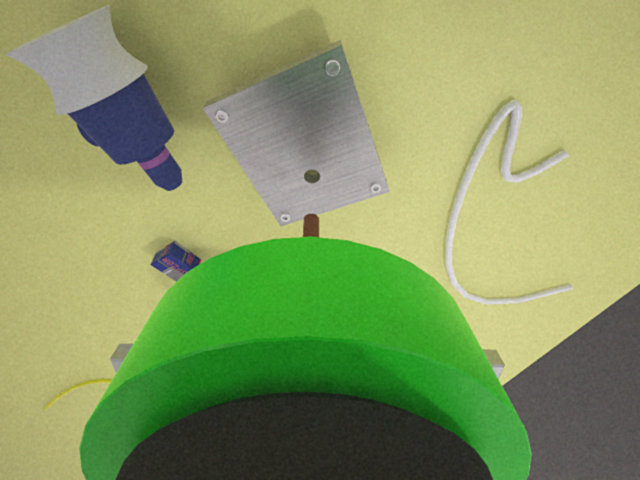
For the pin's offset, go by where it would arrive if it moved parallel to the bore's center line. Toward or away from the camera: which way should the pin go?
Toward the camera
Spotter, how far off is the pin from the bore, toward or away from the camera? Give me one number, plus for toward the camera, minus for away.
-6 mm
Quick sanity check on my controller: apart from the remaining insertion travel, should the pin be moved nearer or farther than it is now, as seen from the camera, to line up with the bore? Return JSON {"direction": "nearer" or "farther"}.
{"direction": "nearer"}
